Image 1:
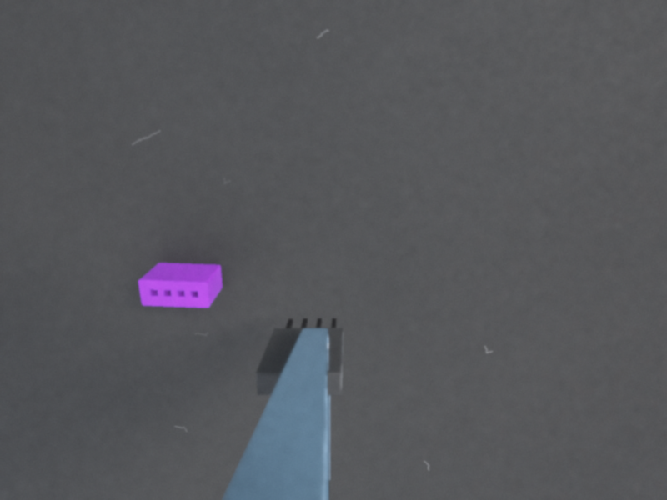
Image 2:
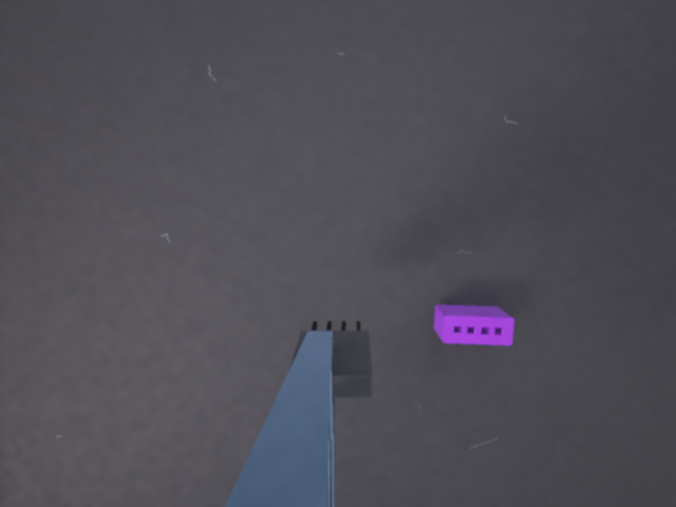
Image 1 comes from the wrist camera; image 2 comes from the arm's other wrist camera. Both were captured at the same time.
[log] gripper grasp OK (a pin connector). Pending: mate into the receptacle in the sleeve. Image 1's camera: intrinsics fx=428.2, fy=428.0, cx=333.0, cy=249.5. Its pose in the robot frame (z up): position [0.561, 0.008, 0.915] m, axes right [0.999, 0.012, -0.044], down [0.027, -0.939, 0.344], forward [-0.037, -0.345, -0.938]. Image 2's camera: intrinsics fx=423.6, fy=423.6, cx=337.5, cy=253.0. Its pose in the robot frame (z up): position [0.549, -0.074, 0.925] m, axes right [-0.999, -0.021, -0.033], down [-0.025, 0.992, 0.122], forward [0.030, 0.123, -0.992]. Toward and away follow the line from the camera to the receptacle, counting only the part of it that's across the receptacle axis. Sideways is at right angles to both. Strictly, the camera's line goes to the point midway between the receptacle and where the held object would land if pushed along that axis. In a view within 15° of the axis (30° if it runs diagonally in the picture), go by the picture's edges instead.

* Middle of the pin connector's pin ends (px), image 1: (312, 320)
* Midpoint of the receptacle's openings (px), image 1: (174, 293)
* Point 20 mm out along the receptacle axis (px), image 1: (137, 335)
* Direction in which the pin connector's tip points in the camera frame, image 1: [0.04, -0.23, 0.97]
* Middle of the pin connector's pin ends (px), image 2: (336, 323)
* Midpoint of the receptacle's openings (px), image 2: (478, 330)
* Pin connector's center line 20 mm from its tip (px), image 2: (332, 362)
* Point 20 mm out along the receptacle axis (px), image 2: (506, 359)
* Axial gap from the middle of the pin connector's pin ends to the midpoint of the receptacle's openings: 0.65 cm
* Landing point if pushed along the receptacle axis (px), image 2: (337, 315)
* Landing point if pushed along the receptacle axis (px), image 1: (314, 307)
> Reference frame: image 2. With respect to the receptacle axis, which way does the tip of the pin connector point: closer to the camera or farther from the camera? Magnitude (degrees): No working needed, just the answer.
Closer, 6°
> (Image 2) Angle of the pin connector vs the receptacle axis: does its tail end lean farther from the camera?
Yes
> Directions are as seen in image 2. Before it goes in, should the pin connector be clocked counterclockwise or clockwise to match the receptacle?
clockwise
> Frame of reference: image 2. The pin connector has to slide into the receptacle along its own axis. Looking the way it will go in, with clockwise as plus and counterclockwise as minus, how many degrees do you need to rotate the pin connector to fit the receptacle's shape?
+3°
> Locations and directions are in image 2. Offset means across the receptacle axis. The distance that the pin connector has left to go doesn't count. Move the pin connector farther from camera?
Yes
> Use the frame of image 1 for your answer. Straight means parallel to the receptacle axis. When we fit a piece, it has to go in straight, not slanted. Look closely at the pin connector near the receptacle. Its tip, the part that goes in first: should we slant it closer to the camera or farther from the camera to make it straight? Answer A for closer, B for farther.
A
